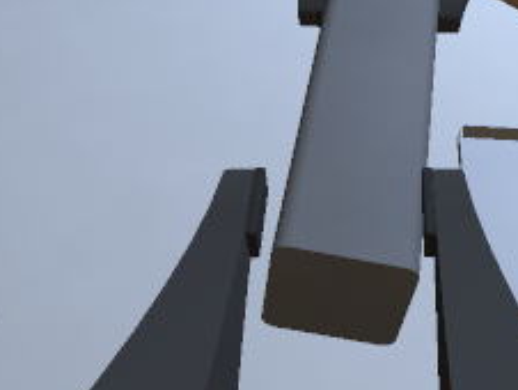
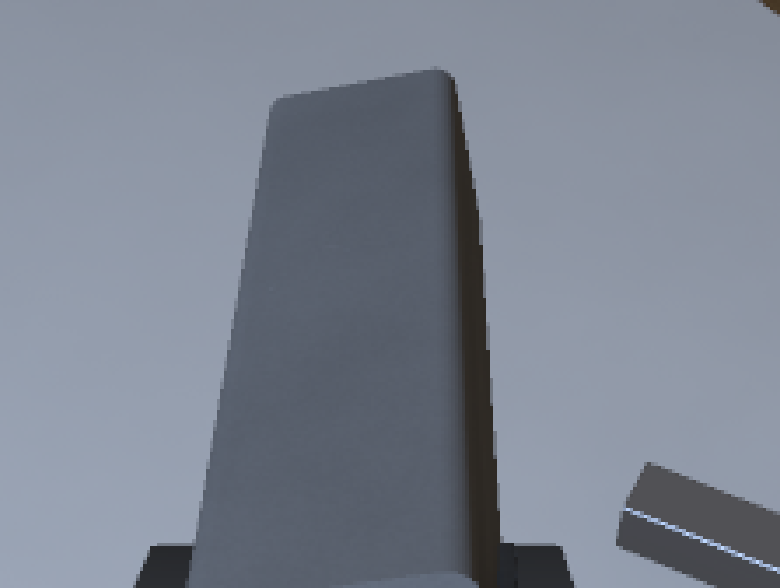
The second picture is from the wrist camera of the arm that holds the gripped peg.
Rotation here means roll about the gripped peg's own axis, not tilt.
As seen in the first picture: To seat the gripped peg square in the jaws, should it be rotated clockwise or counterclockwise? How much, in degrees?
Counterclockwise, 11°

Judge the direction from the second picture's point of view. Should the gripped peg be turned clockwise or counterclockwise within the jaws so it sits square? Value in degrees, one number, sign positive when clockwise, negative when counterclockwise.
11

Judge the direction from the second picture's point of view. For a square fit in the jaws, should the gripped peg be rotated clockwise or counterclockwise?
Clockwise
